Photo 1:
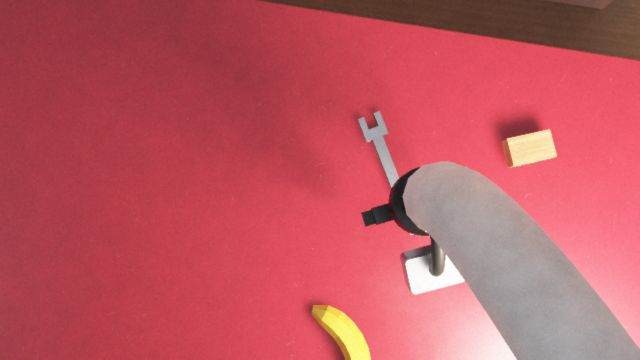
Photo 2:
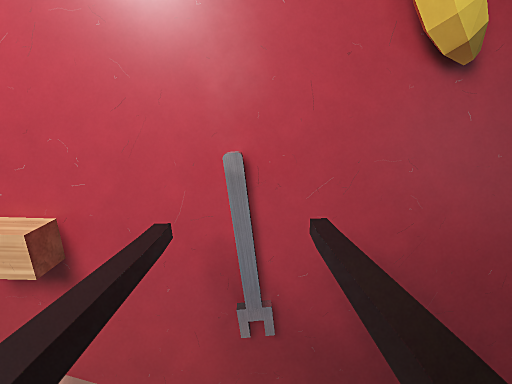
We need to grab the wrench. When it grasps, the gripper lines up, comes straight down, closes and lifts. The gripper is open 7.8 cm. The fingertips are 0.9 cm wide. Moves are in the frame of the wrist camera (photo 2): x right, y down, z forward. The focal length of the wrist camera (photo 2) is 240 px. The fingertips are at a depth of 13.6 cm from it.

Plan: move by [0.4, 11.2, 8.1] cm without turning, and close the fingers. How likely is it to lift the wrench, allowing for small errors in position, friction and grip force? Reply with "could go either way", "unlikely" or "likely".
could go either way

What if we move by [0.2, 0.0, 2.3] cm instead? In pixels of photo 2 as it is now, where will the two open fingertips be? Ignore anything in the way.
[187, 225] and [305, 221]

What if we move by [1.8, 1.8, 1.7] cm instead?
[209, 254] and [332, 250]

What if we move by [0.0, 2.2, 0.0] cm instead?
[171, 269] and [309, 264]

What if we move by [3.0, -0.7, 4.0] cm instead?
[232, 212] and [338, 208]

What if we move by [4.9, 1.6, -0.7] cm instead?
[258, 262] and [404, 257]

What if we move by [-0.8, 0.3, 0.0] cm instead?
[158, 236] and [295, 231]

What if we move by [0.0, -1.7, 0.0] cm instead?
[171, 201] and [309, 196]
